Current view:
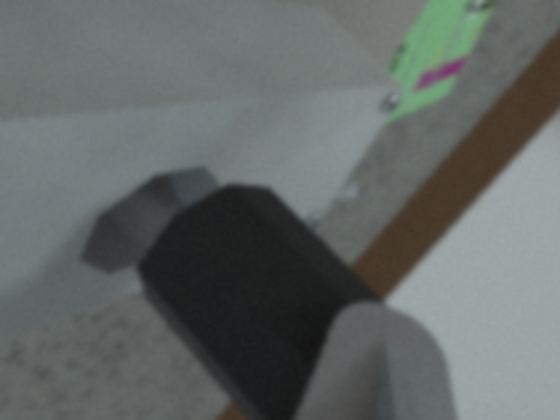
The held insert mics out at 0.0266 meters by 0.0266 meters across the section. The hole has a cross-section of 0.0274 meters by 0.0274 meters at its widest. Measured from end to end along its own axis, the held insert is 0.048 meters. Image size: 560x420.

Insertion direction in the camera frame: [-0.68, -0.68, 0.26]
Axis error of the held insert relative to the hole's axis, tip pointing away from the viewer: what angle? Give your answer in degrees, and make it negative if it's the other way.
3
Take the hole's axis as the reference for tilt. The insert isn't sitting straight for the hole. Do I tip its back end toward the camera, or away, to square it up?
Away
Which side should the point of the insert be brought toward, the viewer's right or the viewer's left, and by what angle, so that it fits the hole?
The viewer's right, 2°
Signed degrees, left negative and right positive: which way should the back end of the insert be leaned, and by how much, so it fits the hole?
-2°
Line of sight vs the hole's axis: 62°
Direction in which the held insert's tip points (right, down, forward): [-0.72, -0.63, 0.30]
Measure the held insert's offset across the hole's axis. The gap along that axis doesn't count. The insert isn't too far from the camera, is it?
No, it isn't.
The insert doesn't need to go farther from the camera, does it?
Yes, it does.
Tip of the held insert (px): [205, 237]
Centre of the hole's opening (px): [155, 220]
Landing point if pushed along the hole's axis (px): [167, 191]
